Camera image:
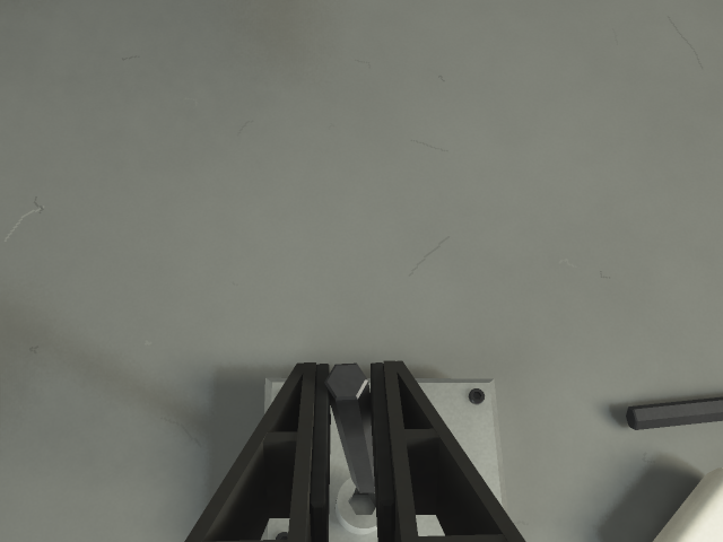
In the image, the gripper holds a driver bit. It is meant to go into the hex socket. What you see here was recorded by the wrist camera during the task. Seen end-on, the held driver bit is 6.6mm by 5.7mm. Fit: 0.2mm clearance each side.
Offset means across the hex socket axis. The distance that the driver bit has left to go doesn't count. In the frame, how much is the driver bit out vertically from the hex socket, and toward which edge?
2.1 mm, toward the top edge
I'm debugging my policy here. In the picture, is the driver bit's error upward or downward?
Upward
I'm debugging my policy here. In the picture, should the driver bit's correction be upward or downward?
Downward
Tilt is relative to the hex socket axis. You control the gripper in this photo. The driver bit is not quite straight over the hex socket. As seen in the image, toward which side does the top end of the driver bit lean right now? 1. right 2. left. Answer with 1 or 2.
2
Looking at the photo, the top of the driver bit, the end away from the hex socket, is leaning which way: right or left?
left
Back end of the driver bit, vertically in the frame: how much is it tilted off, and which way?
2.0°, up
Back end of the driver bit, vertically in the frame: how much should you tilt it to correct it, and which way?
2.0°, down
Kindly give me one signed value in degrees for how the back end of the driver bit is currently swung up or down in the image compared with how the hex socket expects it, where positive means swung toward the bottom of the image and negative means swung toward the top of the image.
-2.0°
